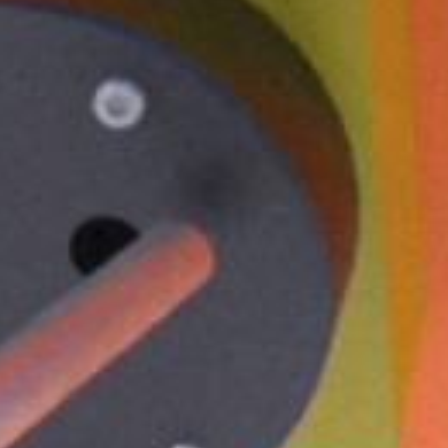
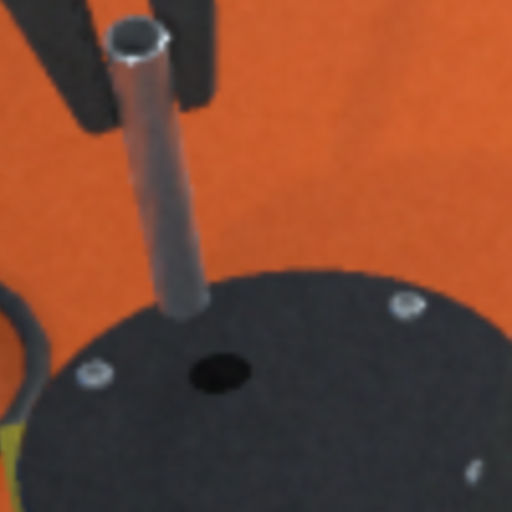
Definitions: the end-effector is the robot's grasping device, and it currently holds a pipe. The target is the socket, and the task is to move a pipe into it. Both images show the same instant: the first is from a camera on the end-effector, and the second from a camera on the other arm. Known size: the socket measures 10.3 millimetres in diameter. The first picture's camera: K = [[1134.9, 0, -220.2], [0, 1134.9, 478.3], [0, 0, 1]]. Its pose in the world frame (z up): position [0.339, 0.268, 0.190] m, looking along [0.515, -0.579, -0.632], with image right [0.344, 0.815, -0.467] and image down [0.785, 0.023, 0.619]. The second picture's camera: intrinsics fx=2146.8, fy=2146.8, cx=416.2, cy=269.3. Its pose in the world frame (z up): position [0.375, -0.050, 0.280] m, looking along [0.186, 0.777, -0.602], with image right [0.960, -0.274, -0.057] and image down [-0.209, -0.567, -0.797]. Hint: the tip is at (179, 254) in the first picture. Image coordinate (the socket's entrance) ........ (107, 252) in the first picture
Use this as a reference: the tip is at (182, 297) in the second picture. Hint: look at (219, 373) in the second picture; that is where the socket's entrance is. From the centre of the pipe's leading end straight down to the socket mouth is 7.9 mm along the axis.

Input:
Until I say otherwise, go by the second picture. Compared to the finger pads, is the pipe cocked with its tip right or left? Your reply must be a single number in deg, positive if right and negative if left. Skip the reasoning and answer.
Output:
-12.5
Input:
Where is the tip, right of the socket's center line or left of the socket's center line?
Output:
Left
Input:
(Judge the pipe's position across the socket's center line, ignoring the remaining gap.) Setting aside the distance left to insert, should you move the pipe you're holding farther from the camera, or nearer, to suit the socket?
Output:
Nearer
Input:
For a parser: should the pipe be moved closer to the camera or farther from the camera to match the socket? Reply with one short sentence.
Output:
It should be moved closer to the camera.
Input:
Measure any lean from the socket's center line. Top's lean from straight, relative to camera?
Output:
19.2° toward the camera.
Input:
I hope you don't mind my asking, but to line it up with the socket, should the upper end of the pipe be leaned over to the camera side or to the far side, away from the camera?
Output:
Far side
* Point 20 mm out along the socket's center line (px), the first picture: (59, 336)
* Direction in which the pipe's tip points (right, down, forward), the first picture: [0.72, -0.54, 0.43]
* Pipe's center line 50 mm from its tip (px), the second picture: (147, 106)
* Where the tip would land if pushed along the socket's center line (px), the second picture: (188, 335)
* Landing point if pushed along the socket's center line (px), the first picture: (195, 222)
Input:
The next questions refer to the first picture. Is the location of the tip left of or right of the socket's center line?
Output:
Right
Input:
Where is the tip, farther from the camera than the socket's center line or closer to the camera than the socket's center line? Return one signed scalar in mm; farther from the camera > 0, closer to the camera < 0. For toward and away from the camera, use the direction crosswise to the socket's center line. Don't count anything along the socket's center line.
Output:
-8.9
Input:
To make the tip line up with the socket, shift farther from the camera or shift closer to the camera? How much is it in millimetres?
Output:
Farther, 8.9 mm
